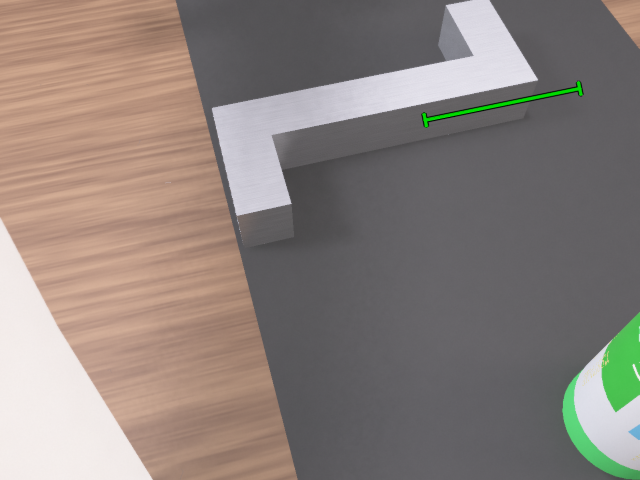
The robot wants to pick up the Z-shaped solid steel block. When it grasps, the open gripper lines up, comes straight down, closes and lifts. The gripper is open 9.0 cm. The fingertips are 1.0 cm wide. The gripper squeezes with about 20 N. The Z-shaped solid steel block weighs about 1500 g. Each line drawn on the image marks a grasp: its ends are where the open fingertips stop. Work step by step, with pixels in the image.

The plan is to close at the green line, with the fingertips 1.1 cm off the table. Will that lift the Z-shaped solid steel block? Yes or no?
Open fingertips: [425, 120] and [579, 88]
Way in: a finger hits the Z-shaped solid steel block at [425, 89].
Answer: No
